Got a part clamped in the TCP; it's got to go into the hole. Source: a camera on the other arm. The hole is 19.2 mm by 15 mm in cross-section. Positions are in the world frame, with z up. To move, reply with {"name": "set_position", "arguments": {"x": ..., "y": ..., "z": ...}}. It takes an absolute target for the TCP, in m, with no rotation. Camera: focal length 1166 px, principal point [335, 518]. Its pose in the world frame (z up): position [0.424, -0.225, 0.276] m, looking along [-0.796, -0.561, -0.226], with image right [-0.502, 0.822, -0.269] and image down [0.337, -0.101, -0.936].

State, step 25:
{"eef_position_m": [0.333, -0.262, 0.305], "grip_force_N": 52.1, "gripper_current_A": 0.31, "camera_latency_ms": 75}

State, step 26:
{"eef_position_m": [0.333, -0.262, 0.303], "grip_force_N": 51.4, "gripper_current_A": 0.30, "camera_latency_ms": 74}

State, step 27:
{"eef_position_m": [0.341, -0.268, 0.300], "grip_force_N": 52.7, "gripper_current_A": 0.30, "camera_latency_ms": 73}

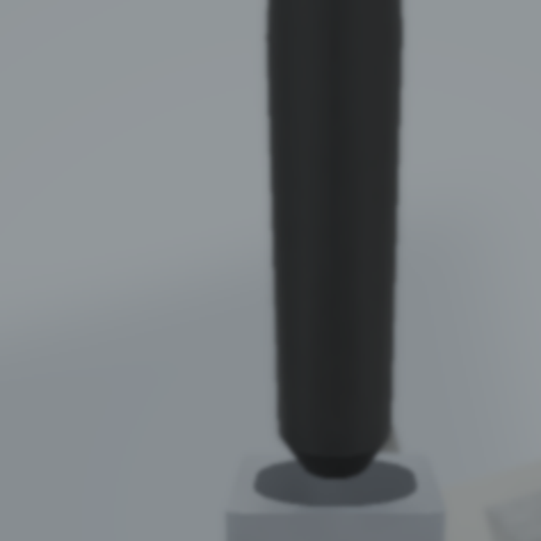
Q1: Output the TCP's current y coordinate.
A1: -0.268 m

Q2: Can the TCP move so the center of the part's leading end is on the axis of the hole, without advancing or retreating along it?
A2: {"name": "set_position", "arguments": {"x": 0.343, "y": -0.267, "z": 0.300}}

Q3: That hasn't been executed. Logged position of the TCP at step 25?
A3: [0.333, -0.262, 0.305]
